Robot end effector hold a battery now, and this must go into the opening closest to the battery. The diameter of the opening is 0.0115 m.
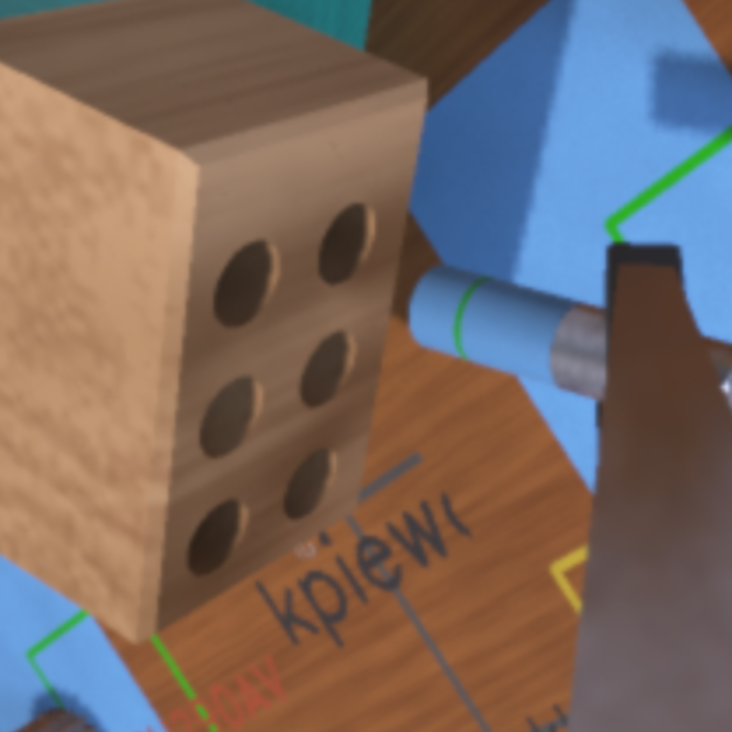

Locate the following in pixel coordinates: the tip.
(434, 305)
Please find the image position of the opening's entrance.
(347, 244)
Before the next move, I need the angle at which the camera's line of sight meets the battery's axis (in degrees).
54°
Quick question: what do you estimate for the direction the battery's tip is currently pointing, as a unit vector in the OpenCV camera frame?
[-0.82, -0.27, 0.51]
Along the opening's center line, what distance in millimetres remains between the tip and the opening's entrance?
17.2 mm
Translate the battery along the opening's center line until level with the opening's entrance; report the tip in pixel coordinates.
(327, 251)
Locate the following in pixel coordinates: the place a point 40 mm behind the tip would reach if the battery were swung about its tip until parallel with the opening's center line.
(712, 444)
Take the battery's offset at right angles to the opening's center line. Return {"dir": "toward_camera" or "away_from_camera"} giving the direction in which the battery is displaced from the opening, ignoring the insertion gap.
{"dir": "toward_camera"}
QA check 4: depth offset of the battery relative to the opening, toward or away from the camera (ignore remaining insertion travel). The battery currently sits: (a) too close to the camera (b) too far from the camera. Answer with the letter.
a
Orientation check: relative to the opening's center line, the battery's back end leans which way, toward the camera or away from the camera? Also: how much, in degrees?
toward, 9°
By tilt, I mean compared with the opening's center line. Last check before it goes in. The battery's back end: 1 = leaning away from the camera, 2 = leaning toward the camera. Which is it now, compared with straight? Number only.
2
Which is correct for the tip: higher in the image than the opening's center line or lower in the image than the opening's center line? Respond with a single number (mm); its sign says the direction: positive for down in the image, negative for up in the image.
+2.0
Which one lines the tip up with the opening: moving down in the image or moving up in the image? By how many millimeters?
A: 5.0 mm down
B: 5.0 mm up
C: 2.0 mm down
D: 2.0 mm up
D
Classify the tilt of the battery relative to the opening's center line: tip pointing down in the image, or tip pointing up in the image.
down
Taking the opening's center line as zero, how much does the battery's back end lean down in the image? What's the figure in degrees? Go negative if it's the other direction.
-8
